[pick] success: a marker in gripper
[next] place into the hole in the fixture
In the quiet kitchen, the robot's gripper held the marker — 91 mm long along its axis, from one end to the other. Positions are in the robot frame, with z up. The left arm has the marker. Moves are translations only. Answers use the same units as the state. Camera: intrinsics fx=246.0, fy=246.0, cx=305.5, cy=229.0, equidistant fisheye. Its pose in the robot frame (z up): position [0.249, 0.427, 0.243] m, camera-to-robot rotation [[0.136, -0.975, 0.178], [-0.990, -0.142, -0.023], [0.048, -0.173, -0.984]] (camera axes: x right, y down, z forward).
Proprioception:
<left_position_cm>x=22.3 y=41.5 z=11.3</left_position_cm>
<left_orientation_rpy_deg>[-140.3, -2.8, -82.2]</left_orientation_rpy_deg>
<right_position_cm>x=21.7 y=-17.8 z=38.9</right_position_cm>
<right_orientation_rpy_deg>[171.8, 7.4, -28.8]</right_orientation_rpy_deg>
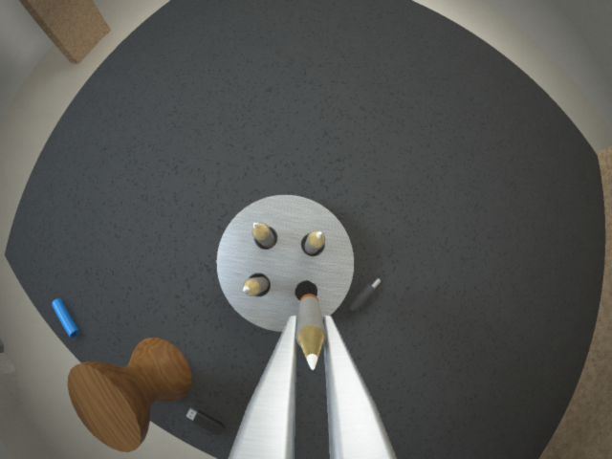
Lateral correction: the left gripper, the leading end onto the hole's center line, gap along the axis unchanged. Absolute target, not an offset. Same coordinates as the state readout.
x=22.7 y=41.5 z=11.3
